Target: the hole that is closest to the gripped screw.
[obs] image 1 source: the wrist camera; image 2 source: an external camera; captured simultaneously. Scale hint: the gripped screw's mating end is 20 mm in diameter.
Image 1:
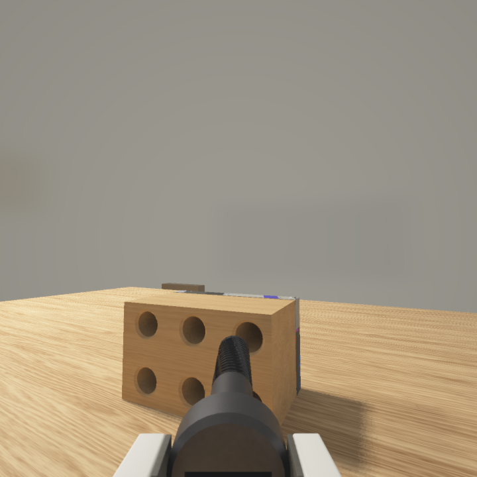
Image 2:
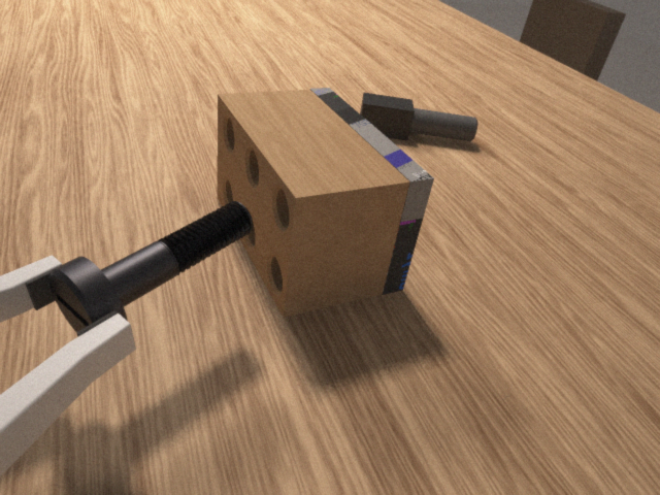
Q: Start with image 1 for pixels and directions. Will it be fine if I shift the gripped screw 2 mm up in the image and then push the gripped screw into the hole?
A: Not yet. Swing the gripped screw's tail end 24.6 degrees left and 3.7 degrees up in the image, pivoting on its tip. Then make that move, and push it straight in.
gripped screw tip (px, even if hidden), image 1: [233, 350]
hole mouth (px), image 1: [247, 337]
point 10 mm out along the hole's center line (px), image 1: [242, 341]
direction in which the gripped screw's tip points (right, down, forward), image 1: [0.00, 0.00, 1.00]
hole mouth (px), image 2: [280, 208]
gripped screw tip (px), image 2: [241, 217]
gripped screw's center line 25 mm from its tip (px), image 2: [204, 237]
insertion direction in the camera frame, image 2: [0.89, -0.17, 0.42]
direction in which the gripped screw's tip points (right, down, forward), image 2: [0.64, -0.45, 0.63]
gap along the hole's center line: 22 mm
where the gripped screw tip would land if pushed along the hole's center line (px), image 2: [279, 211]
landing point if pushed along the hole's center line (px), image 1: [247, 340]
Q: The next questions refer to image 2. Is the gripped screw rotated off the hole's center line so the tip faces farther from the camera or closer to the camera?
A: farther
